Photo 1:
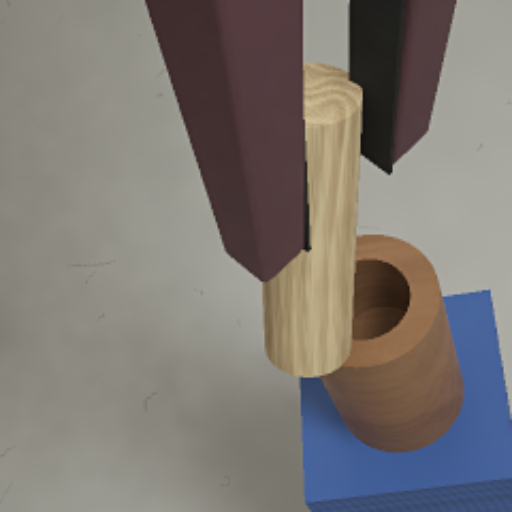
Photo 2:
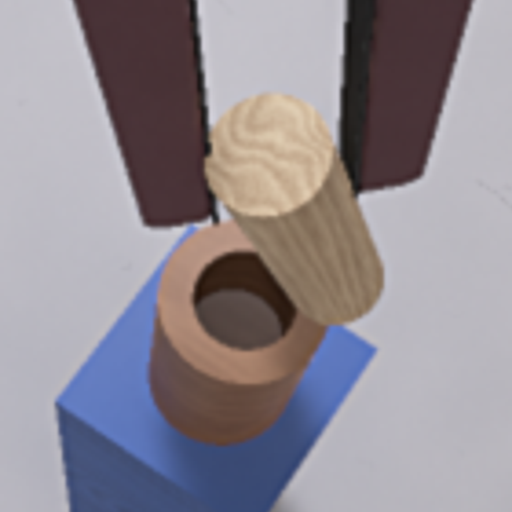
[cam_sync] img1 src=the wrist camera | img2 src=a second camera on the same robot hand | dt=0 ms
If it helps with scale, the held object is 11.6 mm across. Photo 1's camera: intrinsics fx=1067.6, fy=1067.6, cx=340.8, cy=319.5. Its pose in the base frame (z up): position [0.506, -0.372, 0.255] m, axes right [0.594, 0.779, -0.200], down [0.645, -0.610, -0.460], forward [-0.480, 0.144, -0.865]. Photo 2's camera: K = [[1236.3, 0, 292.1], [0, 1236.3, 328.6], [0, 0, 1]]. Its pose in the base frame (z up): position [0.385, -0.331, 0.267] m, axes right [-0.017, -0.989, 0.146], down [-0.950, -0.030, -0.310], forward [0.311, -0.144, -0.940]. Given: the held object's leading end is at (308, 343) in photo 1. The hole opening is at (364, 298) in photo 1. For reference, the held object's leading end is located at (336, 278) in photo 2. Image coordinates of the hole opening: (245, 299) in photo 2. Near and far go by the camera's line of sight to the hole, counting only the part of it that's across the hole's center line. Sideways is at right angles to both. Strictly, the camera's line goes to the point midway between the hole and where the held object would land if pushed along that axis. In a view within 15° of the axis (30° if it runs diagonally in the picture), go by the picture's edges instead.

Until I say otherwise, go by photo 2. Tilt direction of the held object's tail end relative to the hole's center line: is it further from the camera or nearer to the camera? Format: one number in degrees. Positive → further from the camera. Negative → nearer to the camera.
-11.5

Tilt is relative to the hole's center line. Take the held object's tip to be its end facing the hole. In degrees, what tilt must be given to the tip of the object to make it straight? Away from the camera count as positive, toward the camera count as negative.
-11.5°

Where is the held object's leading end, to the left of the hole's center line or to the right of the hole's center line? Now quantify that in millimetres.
Right, 9.0 mm

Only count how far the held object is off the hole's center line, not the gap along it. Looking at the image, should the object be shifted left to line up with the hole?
Yes

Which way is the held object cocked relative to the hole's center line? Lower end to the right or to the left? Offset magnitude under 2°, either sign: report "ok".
Right

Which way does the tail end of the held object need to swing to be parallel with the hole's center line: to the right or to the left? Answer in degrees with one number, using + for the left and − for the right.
-15.9

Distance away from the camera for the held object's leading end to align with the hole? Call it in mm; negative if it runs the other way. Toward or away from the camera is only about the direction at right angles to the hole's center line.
-5.8
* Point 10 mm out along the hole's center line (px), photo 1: (350, 262)
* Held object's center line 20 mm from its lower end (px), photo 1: (308, 233)
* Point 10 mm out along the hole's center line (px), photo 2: (255, 270)
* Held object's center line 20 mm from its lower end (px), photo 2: (307, 225)
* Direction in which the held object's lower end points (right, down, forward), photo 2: [0.18, 0.23, 0.95]
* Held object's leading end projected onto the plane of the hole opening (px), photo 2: (331, 287)
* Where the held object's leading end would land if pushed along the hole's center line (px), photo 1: (313, 354)
